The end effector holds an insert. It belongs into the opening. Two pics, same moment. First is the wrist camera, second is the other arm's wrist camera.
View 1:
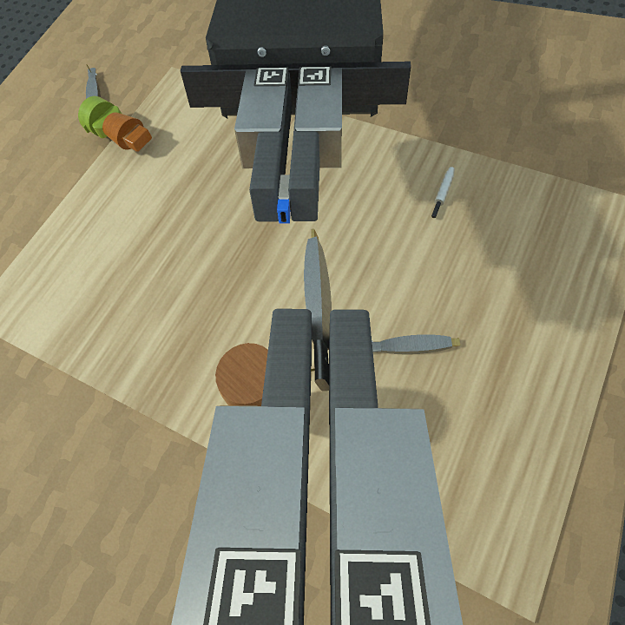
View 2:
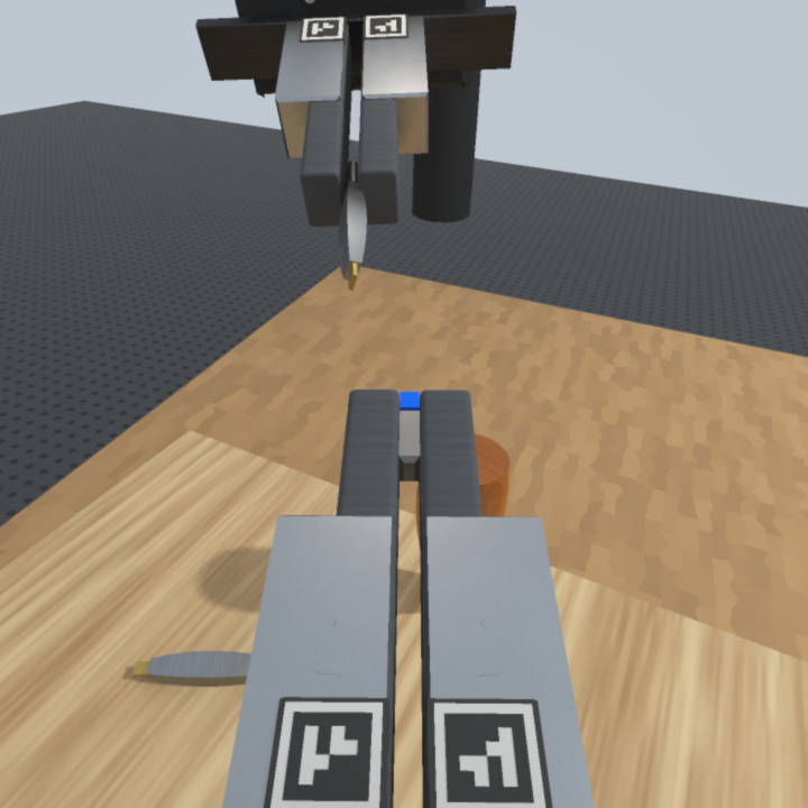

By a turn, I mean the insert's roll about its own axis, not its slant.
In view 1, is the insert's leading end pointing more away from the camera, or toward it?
away
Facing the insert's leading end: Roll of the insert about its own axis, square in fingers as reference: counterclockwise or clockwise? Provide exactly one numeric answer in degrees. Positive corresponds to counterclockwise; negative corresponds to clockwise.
-20
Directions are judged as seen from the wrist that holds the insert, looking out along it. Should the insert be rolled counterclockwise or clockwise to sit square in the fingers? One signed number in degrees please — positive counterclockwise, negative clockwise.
-20
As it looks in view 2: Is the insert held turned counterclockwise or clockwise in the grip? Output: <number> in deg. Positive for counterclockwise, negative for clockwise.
-20
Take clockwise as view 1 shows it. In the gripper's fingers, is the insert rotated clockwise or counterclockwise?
counterclockwise
